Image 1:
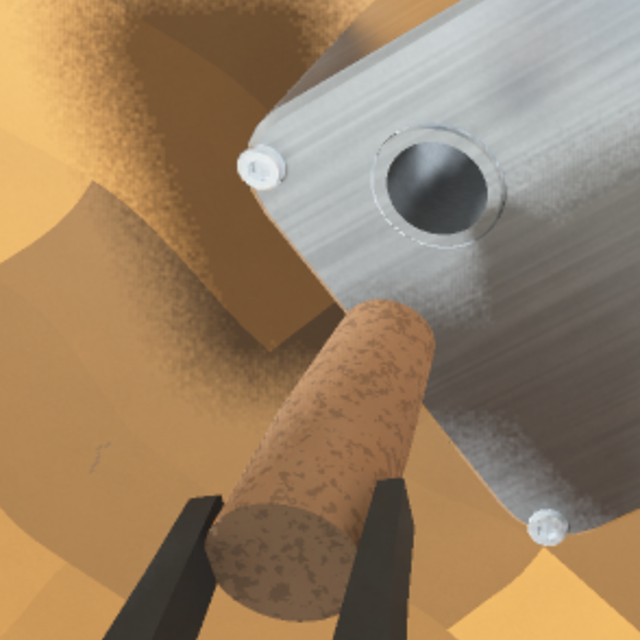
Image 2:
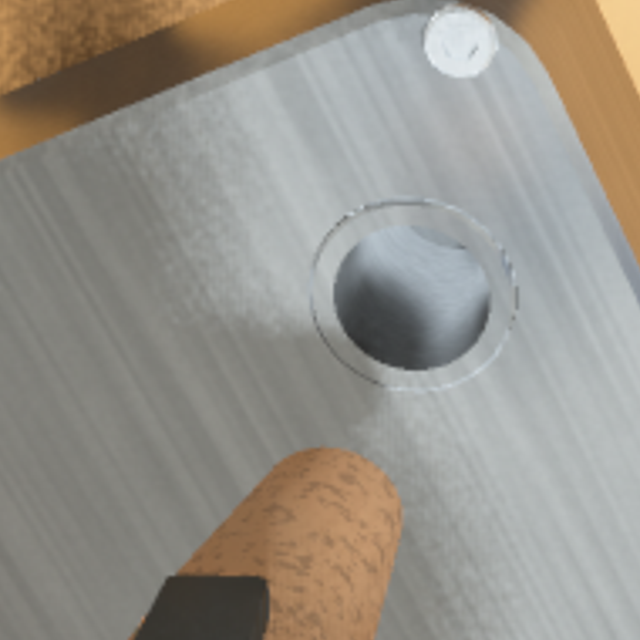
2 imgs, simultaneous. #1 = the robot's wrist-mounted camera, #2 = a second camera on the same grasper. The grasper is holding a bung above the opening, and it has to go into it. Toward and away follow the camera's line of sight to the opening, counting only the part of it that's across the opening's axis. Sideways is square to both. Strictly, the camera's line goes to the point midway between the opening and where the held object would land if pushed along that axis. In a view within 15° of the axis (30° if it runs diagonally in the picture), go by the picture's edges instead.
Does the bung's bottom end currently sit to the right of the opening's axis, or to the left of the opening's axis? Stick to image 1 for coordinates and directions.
Right

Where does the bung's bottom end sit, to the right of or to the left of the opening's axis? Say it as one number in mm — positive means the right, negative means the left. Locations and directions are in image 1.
3.4

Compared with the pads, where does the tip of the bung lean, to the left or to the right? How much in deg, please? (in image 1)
7° right

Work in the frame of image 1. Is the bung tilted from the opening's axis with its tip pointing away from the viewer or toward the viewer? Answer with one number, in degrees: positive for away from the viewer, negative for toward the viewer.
-3

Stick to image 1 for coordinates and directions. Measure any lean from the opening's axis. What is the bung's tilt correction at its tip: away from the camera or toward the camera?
The tip needs 3° away from the camera.
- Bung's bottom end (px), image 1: (387, 339)
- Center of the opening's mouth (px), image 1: (437, 189)
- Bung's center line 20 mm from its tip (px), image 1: (338, 448)
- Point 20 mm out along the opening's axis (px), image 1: (400, 255)
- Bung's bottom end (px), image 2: (330, 513)
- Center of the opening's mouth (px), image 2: (412, 298)
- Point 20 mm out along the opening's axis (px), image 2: (380, 377)
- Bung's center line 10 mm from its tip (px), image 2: (298, 571)
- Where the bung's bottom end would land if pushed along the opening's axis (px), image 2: (401, 333)
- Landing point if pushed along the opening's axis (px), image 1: (462, 194)
